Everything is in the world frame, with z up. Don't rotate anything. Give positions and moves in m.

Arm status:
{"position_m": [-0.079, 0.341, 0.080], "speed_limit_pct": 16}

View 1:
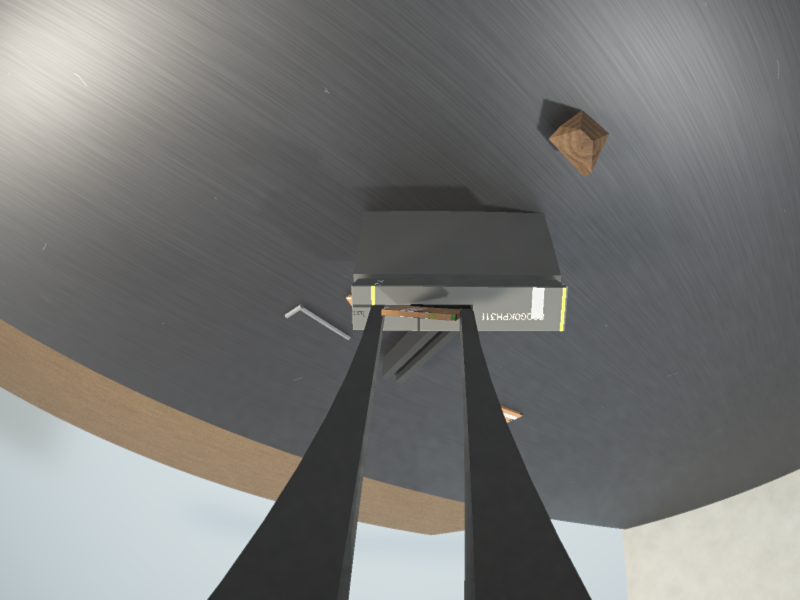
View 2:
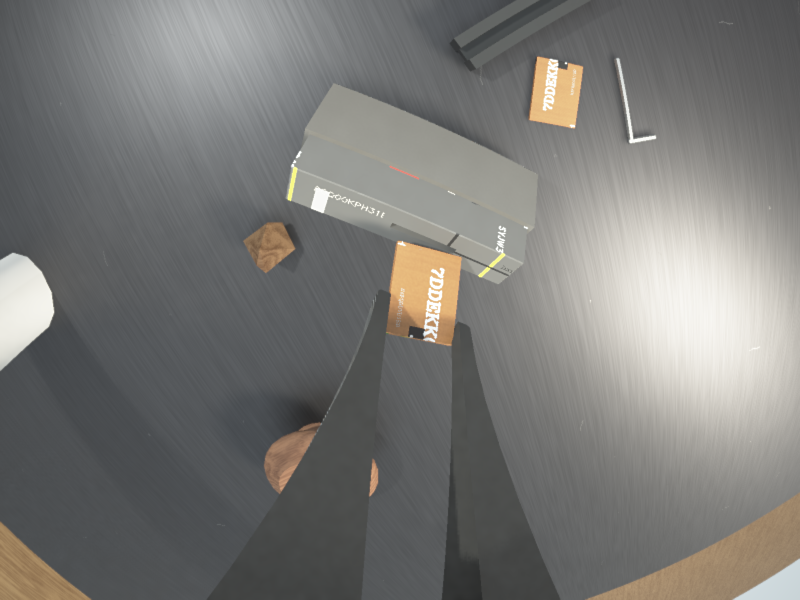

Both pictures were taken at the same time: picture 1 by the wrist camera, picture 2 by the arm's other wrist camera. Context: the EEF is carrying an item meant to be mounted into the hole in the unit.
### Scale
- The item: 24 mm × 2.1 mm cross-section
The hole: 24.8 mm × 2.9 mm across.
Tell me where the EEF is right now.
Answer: [-0.079, 0.341, 0.080]
